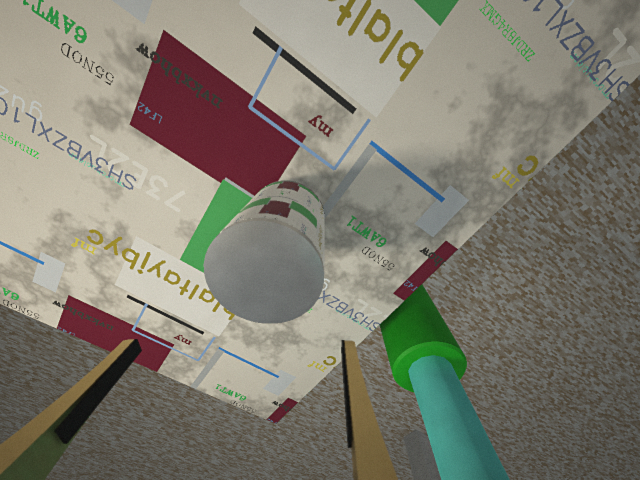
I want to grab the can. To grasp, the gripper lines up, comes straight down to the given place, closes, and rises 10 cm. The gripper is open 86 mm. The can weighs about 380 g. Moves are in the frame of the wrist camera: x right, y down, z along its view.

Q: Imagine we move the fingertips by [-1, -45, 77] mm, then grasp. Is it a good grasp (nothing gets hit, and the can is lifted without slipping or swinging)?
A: Yes.
